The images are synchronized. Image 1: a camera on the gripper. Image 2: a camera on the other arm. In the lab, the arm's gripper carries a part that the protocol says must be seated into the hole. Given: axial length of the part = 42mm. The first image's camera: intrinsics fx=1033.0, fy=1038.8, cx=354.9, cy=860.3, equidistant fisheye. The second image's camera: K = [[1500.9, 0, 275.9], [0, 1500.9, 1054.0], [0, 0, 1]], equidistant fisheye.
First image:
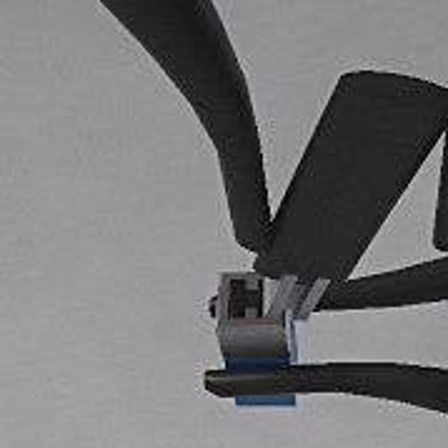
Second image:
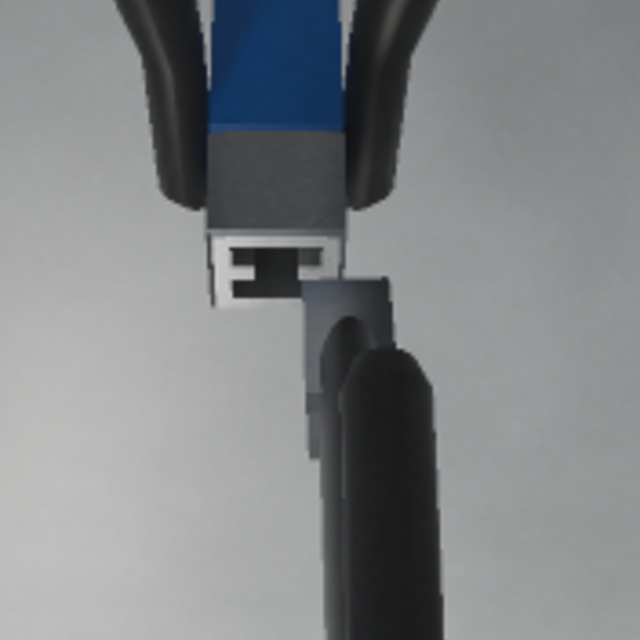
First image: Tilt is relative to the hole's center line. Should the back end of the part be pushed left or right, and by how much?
Left, 17°
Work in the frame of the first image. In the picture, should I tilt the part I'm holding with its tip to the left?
No
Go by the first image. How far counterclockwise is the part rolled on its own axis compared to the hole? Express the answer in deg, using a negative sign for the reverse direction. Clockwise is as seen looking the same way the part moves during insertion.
3
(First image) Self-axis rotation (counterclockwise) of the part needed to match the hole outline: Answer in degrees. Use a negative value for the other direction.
-3
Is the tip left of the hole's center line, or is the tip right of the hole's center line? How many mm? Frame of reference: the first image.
right, 3.9 mm
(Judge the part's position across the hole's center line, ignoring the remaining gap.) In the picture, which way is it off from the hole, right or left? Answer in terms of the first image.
right
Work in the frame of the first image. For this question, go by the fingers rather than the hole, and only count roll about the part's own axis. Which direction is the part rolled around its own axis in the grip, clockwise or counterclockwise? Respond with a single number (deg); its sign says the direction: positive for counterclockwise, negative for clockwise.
1
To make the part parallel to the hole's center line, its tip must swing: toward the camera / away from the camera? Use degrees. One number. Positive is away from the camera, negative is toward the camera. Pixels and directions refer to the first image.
-4
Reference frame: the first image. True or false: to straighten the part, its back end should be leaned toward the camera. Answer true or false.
false
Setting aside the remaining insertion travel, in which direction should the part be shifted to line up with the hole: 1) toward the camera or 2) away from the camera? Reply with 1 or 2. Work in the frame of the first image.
2
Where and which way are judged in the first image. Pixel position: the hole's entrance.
(251, 298)
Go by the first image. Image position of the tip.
(284, 302)
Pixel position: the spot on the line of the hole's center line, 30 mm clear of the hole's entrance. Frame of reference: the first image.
(223, 160)
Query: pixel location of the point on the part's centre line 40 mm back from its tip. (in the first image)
(395, 102)
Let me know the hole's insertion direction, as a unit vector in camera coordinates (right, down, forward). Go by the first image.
[0.00, -0.02, 1.00]
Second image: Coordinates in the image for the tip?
(346, 309)
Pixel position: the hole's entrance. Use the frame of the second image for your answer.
(276, 273)
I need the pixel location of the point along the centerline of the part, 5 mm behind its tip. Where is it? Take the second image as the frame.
(349, 360)
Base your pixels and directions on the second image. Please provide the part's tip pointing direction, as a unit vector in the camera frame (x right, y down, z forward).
[0.00, -0.91, 0.41]
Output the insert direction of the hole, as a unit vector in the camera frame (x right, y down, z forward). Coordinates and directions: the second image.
[0.00, -0.99, 0.11]
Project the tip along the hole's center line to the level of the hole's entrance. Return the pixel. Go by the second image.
(344, 230)
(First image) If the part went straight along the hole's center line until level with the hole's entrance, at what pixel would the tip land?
(287, 326)
